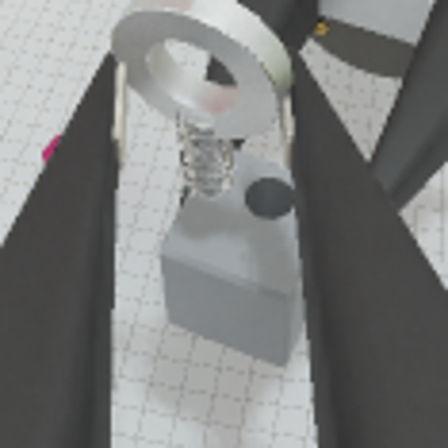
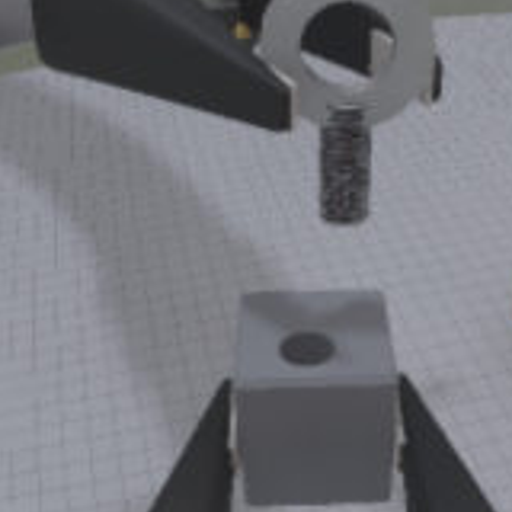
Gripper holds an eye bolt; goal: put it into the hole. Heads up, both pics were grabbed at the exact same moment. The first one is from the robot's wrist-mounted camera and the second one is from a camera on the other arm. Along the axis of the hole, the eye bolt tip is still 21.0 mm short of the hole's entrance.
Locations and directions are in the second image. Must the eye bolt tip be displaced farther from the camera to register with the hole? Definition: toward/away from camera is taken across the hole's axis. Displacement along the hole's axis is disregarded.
no

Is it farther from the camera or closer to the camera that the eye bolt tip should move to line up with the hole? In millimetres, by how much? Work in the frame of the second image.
13.8 mm closer

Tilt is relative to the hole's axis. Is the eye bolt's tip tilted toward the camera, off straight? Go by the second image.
Yes.

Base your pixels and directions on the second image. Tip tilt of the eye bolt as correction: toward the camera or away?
As correction, the tip should be tilted 2.3° away from the camera.

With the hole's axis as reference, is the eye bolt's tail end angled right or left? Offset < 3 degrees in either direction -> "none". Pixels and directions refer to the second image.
none

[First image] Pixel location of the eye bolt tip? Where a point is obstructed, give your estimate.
(209, 178)

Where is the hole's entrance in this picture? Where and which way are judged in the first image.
(270, 198)

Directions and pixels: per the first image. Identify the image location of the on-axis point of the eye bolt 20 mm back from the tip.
(204, 115)

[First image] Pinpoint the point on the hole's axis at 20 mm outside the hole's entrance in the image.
(273, 142)

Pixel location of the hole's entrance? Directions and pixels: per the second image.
(306, 348)

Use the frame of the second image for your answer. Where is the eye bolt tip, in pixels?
(344, 216)

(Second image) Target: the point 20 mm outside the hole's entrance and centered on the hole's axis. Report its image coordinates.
(303, 259)

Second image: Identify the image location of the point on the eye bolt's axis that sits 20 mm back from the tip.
(345, 117)

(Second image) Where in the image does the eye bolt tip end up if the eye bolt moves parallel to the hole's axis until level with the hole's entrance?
(343, 307)

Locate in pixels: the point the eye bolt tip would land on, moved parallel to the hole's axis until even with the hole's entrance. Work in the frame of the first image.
(210, 235)

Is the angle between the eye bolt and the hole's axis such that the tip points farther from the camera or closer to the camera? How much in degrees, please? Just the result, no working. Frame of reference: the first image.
1.7 degrees farther

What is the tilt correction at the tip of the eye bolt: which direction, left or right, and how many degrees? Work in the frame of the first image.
Left, 1.8°

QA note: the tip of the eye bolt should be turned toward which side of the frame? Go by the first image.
Left
